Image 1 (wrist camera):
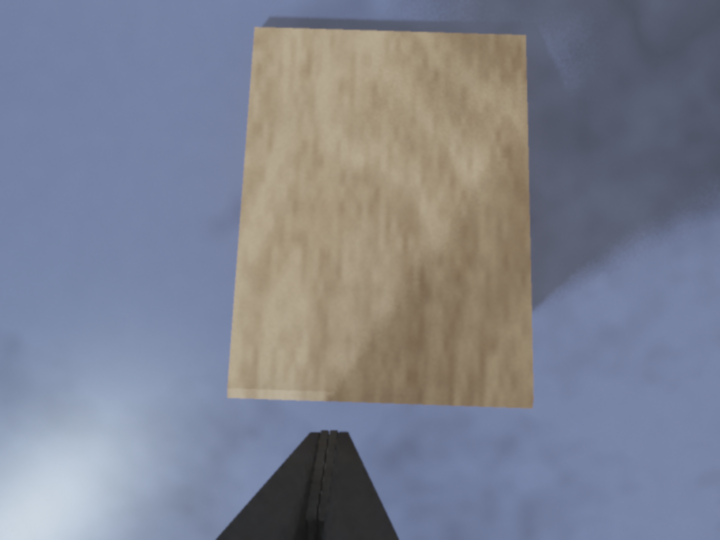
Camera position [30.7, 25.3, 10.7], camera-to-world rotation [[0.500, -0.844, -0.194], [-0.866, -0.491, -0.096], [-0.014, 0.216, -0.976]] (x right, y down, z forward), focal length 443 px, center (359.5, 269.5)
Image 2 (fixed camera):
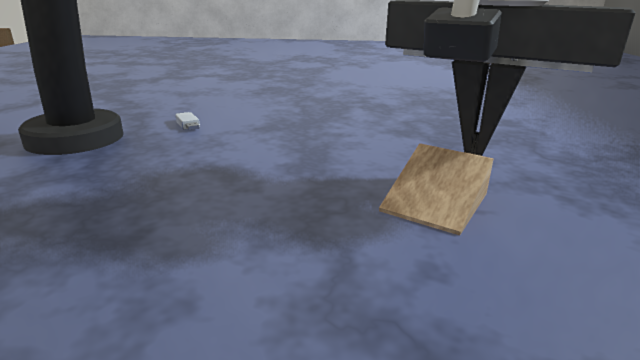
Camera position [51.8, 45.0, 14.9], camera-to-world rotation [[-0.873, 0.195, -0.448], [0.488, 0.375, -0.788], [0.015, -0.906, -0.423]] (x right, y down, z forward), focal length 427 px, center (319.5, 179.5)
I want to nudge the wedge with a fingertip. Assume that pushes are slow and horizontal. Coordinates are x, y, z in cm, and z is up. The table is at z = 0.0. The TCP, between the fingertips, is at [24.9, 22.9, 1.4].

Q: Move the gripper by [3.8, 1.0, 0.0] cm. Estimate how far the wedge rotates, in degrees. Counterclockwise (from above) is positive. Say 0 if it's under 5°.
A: 0

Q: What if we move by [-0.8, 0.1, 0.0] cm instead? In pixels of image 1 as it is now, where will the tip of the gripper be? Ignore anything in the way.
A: [309, 468]

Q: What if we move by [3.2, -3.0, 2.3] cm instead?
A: [555, 462]
